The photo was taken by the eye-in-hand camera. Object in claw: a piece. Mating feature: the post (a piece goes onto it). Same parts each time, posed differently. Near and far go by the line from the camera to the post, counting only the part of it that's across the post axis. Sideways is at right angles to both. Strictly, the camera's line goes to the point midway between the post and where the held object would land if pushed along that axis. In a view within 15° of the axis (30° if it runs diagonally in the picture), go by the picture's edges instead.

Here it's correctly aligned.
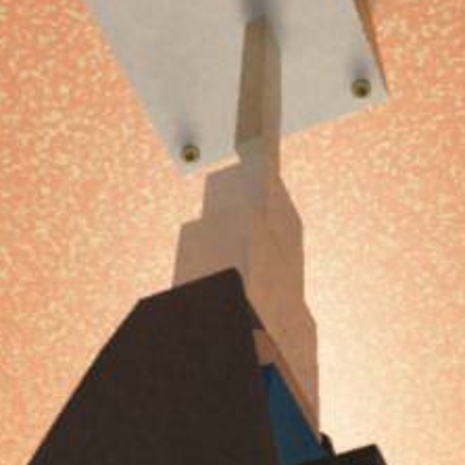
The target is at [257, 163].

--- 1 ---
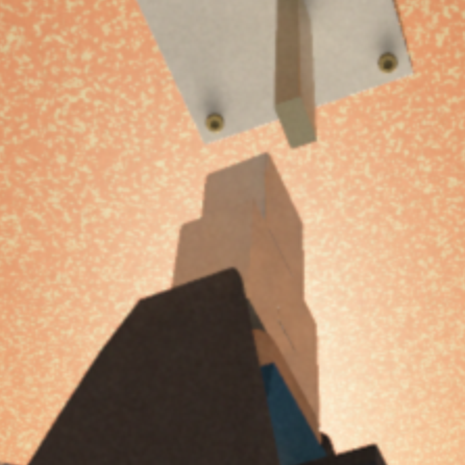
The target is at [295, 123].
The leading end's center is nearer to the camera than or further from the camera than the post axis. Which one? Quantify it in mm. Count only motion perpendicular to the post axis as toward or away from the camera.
further, 4.4 mm
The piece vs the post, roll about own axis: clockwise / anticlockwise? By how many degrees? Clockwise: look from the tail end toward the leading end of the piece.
anticlockwise, 2°
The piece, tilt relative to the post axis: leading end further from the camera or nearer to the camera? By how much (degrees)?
0°
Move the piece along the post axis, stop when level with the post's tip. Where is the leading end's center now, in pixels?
[258, 142]
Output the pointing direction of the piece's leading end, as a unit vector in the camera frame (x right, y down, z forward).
[0.00, -0.68, 0.74]

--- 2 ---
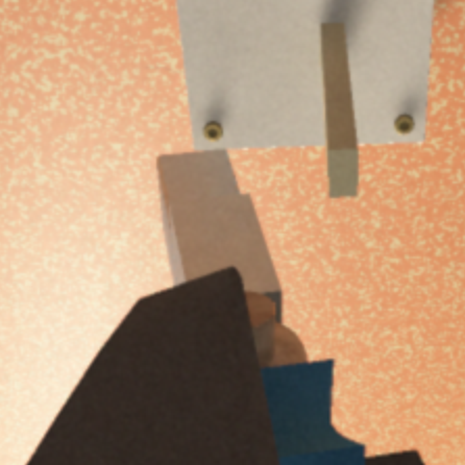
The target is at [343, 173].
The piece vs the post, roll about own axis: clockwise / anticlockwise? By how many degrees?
clockwise, 3°
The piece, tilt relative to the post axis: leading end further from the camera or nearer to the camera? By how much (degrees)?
0°
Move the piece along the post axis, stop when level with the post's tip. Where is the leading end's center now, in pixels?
[197, 171]
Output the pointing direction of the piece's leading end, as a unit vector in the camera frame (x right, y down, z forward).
[-0.20, -0.67, 0.72]

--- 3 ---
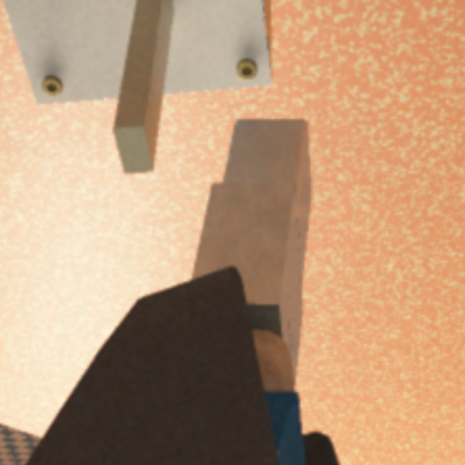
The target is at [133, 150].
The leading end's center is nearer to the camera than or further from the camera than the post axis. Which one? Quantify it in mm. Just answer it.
nearer, 6.4 mm
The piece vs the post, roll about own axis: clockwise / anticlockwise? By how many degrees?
clockwise, 1°
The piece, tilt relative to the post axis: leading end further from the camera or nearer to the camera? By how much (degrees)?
nearer, 2°
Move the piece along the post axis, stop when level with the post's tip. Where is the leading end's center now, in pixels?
[274, 135]
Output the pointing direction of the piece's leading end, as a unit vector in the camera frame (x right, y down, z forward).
[0.09, -0.77, 0.63]

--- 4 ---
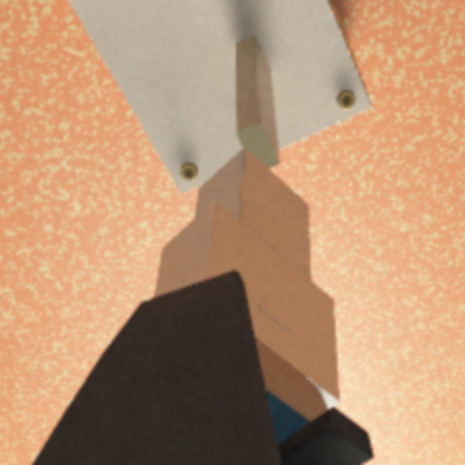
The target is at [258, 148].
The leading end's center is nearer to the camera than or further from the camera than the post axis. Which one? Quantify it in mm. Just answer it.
nearer, 2.8 mm
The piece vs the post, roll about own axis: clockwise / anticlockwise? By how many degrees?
anticlockwise, 20°
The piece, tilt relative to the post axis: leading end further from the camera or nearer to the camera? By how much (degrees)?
nearer, 5°
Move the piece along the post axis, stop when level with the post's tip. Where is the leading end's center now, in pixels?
[251, 136]
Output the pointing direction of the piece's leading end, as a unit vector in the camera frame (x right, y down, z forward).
[0.00, -0.68, 0.74]

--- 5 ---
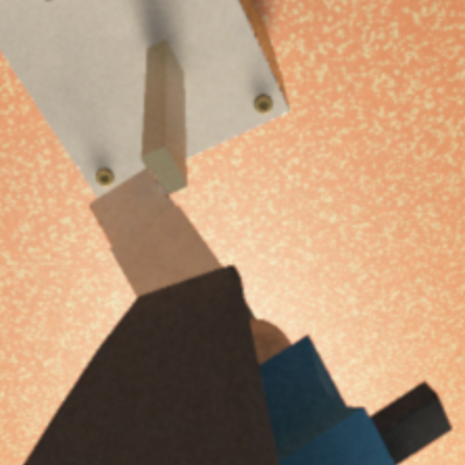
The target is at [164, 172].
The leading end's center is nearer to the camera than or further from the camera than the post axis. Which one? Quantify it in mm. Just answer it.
nearer, 3.6 mm
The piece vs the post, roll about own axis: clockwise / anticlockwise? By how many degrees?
clockwise, 1°
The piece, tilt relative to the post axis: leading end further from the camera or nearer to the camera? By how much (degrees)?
further, 3°
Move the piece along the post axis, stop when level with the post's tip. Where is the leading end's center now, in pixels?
[143, 154]
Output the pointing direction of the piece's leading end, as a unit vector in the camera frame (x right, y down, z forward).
[-0.40, -0.58, 0.71]

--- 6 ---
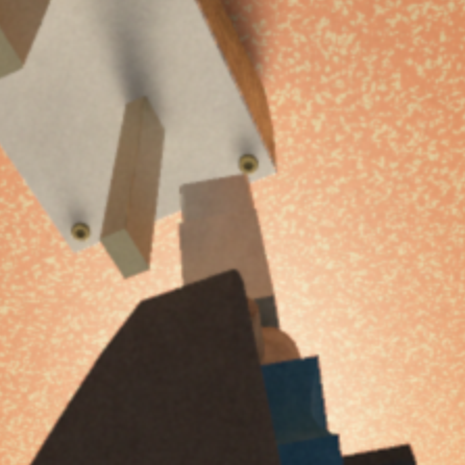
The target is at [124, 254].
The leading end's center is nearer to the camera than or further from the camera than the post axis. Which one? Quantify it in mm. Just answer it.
nearer, 10.8 mm
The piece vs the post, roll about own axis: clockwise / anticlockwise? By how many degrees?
clockwise, 15°
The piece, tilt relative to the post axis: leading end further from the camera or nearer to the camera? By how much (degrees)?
further, 3°
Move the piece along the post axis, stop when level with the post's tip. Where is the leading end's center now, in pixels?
[221, 216]
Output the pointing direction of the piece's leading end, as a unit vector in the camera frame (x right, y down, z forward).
[-0.13, -0.61, 0.78]

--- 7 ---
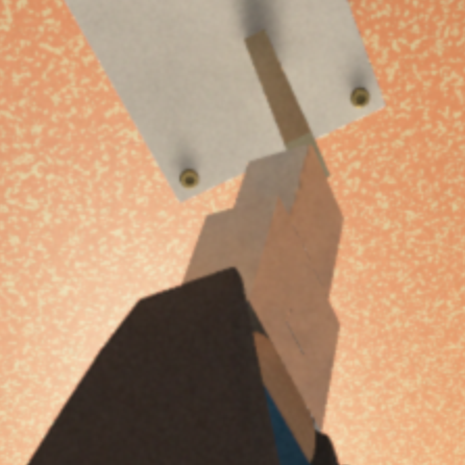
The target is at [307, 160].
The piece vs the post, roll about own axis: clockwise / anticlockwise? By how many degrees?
0°
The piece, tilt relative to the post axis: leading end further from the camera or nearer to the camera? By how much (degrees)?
0°
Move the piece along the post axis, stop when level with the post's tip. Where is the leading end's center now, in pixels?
[287, 166]
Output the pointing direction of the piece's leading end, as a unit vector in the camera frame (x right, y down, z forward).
[0.15, -0.70, 0.70]
